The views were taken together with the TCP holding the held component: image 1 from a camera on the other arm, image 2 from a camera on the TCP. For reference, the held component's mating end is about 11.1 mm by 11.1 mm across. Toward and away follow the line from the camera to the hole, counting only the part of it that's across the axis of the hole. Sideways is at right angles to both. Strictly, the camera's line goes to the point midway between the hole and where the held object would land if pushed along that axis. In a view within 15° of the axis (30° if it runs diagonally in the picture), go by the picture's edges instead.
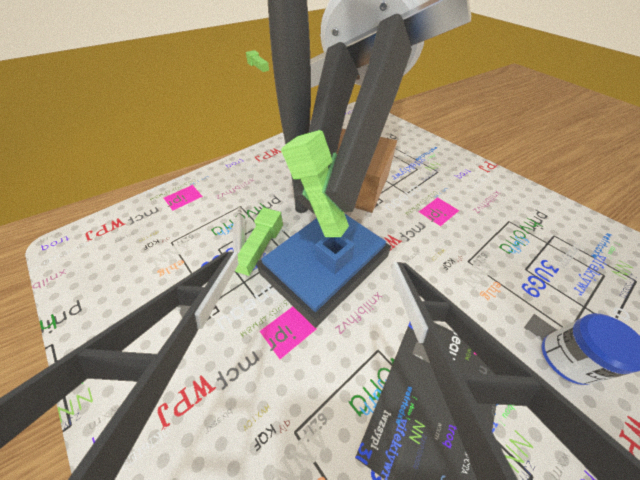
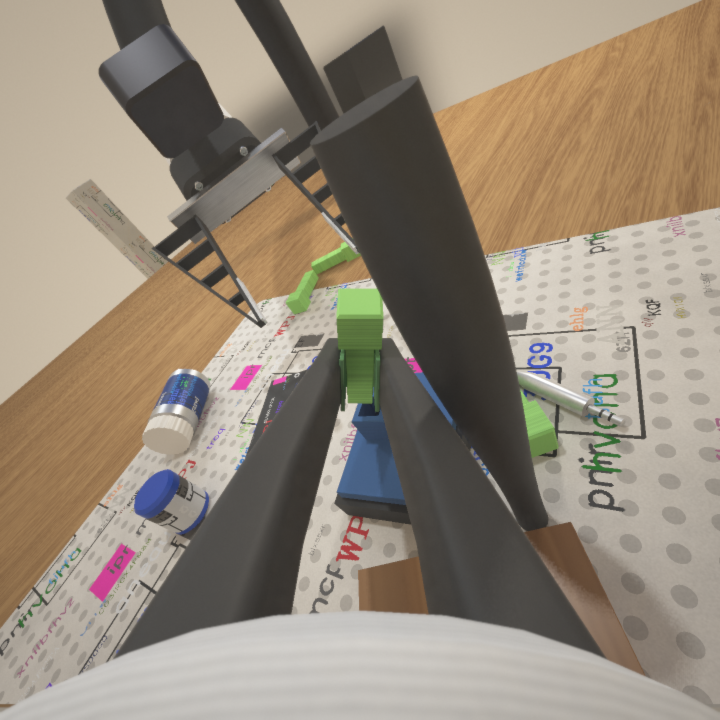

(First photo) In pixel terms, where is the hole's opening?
[335, 243]
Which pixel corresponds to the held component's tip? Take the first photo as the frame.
[336, 231]
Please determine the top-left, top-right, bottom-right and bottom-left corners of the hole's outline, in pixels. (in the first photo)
[321, 243], [334, 233], [348, 243], [335, 254]
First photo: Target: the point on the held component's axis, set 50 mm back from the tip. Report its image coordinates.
[304, 147]
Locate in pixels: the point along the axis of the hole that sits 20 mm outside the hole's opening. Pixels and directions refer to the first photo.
[336, 221]
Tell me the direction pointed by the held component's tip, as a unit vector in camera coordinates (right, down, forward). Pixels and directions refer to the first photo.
[0.36, 0.79, 0.50]
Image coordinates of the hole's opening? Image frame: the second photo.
[371, 406]
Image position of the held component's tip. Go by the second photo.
[359, 393]
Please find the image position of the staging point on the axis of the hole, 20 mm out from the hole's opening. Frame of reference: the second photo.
[351, 379]
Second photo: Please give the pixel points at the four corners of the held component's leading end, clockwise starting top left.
[348, 383], [371, 383], [372, 403], [347, 403]
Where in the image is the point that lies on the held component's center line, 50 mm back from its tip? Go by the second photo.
[359, 310]
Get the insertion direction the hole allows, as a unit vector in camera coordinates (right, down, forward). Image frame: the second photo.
[0.45, 0.66, 0.60]
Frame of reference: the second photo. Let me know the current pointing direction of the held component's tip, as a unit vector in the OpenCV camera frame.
[0.00, 0.65, 0.76]
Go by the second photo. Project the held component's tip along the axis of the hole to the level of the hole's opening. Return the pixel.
[370, 407]
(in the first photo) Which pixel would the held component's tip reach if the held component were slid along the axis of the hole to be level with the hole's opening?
[335, 243]
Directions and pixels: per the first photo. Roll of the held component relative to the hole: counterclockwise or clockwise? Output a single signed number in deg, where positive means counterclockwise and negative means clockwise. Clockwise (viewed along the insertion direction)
17
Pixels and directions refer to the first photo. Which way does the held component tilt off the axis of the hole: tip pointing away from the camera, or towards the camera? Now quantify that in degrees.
Towards, 17°
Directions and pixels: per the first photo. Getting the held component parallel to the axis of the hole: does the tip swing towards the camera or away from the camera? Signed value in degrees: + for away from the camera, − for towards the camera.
17
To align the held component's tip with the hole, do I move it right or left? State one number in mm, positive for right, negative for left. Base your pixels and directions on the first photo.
0
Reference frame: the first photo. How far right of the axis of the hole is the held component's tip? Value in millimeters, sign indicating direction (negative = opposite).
0
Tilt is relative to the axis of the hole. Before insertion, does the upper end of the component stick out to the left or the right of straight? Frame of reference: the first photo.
left
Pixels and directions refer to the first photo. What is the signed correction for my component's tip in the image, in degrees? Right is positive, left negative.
-22°
